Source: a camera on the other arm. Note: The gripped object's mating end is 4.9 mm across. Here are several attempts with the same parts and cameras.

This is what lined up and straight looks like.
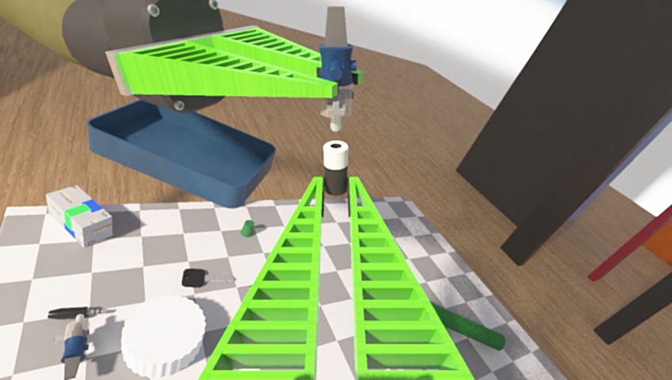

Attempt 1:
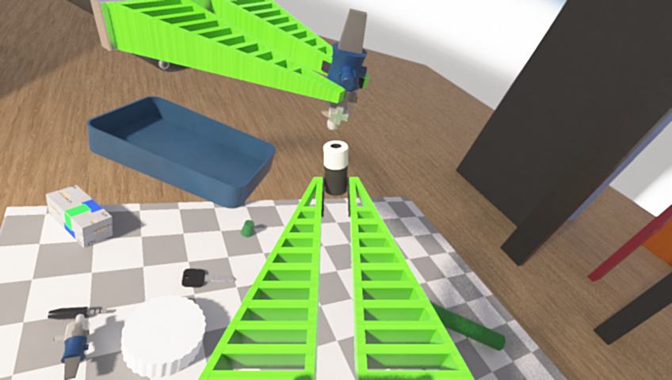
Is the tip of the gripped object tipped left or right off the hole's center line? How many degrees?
left, 12°

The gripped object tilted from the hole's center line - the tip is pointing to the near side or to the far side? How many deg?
far side, 8°

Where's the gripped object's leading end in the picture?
[332, 127]

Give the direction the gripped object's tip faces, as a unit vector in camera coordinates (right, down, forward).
[-0.20, 0.73, 0.66]

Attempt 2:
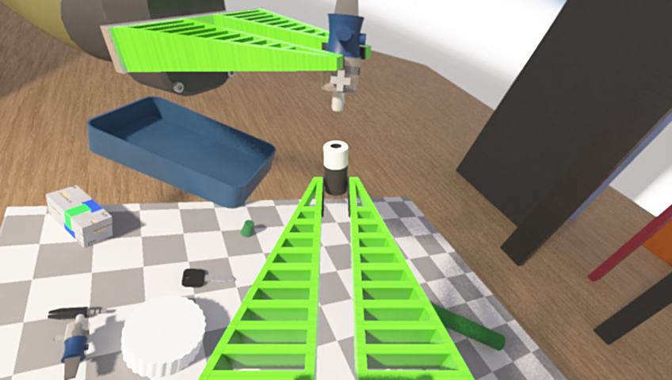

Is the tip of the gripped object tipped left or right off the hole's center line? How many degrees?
left, 5°

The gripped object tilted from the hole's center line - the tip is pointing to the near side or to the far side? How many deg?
near side, 10°

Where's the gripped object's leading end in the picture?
[337, 110]

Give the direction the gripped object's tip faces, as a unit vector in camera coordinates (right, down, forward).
[-0.09, 0.91, 0.41]

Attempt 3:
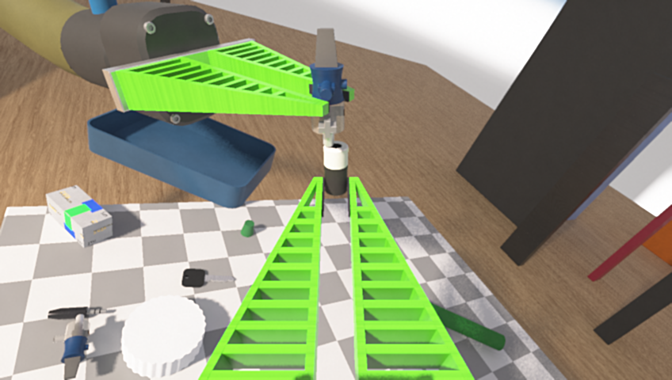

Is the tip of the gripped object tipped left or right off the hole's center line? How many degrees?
right, 1°

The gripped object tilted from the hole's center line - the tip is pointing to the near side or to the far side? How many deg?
0°

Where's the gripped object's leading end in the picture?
[328, 144]

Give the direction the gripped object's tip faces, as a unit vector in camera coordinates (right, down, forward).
[0.01, 0.83, 0.56]

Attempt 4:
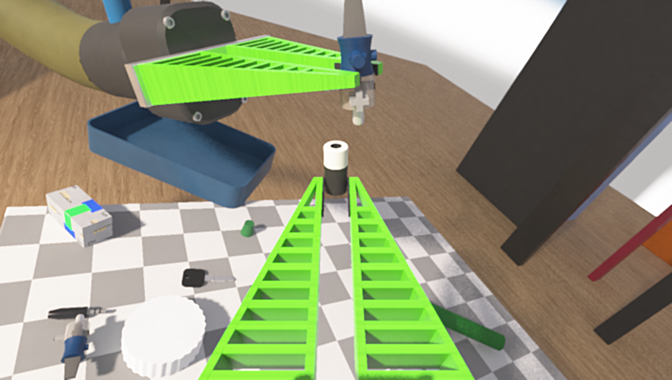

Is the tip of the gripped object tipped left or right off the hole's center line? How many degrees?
right, 5°

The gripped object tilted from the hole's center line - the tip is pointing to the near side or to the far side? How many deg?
near side, 3°

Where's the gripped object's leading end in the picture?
[358, 123]

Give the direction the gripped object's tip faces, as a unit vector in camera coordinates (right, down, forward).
[0.08, 0.86, 0.51]

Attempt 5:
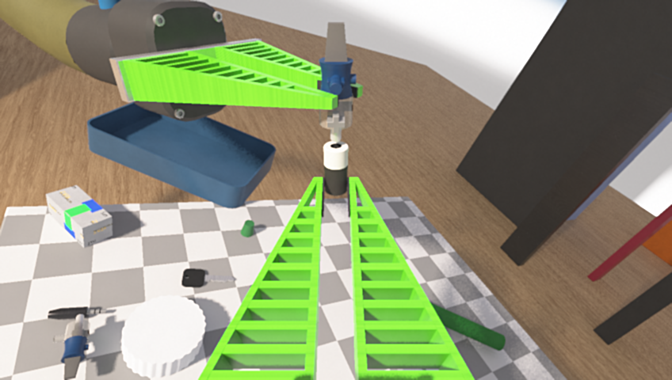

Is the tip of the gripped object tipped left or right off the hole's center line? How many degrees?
0°

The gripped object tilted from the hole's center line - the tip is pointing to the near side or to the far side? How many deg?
0°

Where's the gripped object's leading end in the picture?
[335, 140]

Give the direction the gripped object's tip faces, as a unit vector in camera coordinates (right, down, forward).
[0.00, 0.83, 0.56]

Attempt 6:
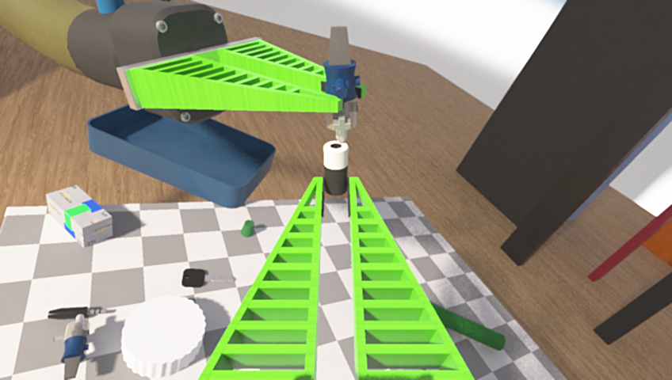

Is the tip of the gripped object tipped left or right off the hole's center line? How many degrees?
right, 2°

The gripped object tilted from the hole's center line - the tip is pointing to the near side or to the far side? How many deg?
far side, 3°

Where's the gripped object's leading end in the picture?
[341, 139]

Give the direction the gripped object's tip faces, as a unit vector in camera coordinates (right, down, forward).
[0.03, 0.80, 0.60]

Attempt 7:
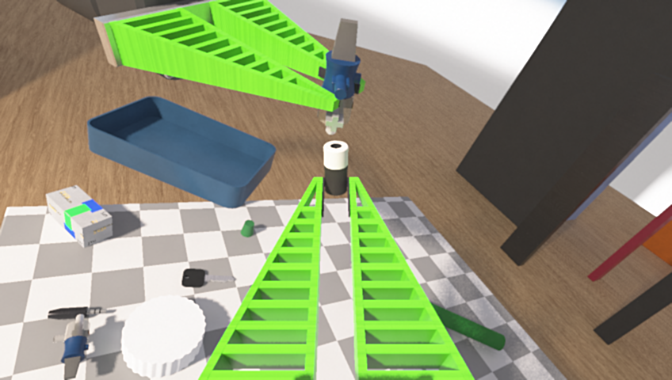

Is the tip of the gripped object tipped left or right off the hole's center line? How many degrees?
left, 8°

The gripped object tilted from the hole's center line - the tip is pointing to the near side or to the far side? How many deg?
far side, 11°

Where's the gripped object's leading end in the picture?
[330, 132]

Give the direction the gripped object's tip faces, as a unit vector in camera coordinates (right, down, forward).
[-0.15, 0.70, 0.70]
